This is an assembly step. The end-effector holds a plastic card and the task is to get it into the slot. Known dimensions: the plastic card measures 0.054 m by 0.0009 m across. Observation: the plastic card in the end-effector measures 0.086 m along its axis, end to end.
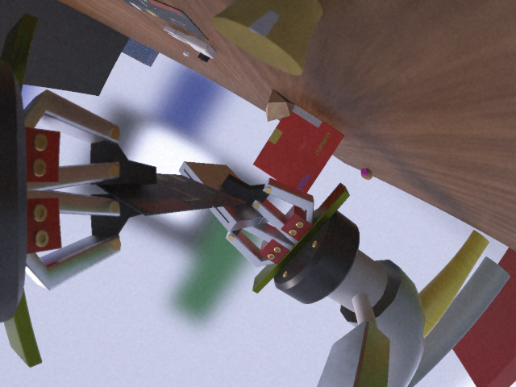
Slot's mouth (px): (204, 194)
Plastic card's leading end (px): (211, 188)
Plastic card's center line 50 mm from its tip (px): (159, 188)
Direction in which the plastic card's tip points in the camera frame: [0.39, -0.02, 0.92]
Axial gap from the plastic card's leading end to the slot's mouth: 4 mm
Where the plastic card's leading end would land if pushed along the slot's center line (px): (215, 188)
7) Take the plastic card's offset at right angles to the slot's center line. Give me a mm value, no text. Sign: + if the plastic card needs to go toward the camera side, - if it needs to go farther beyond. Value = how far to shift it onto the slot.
-10
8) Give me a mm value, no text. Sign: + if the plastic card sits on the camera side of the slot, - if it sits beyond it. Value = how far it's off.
10
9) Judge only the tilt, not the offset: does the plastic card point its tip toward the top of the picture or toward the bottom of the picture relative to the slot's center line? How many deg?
Down, 0.1°
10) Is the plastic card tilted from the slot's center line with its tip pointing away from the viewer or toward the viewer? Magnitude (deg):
Away, 7.5°
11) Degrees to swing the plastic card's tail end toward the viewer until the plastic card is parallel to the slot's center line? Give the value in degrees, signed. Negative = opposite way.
-7.5
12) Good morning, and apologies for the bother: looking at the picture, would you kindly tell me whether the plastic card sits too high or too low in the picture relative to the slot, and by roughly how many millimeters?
Too high, by 4 mm
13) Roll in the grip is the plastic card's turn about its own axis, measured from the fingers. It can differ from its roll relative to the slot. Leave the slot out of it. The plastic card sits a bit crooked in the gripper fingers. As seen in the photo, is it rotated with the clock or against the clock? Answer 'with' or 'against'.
with
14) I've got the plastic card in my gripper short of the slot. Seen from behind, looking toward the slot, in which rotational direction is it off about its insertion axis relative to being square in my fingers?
Clockwise
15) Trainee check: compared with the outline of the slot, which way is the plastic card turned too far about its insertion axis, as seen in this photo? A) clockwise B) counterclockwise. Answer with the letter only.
B
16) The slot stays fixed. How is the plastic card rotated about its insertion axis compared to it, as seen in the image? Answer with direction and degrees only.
counterclockwise 22.1 degrees
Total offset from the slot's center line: 11 mm
